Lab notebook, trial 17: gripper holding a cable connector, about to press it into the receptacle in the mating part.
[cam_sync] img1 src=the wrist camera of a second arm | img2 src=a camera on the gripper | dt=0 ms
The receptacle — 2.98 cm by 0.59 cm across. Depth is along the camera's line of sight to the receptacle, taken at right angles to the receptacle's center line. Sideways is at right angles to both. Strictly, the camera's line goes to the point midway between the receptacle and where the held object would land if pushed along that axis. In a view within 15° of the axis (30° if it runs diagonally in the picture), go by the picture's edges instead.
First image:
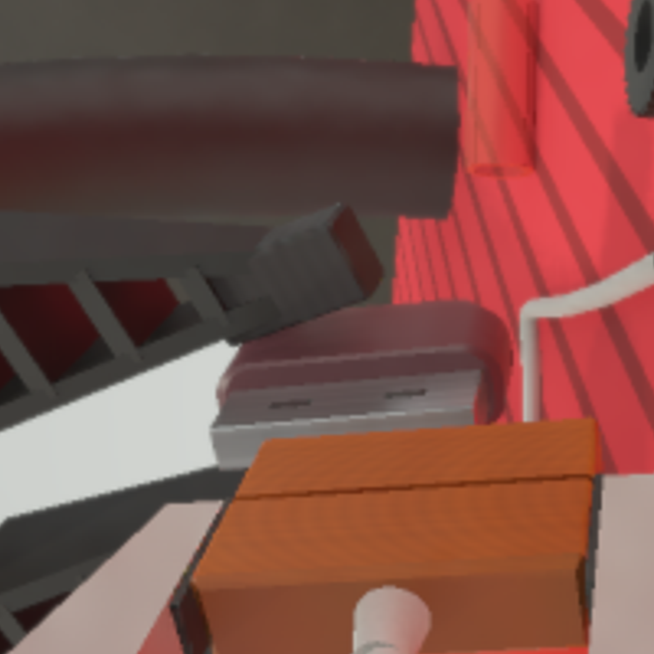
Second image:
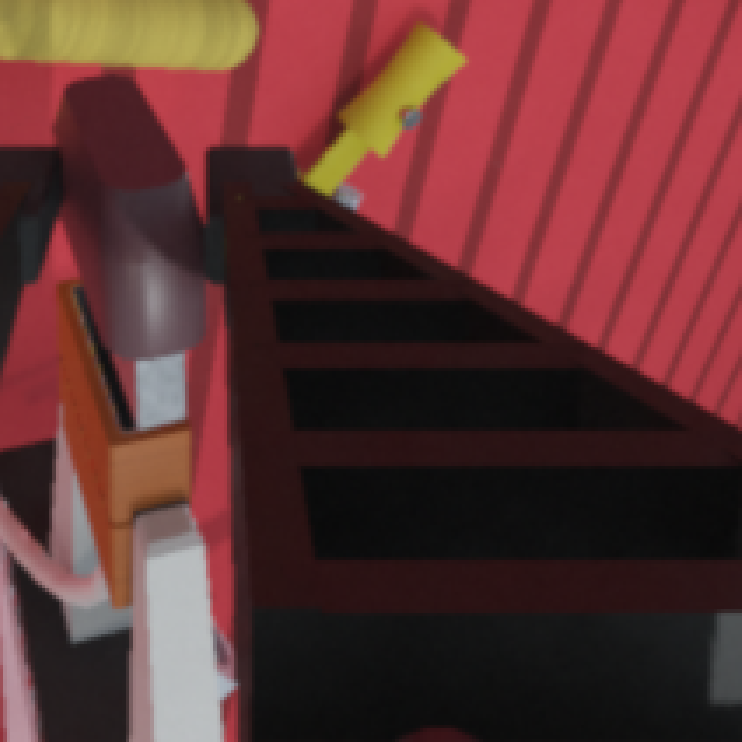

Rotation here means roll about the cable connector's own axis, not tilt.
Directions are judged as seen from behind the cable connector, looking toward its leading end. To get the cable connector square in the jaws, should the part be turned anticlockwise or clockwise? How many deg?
17.6° clockwise
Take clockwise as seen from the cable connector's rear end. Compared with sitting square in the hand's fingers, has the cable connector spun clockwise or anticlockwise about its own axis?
Anticlockwise
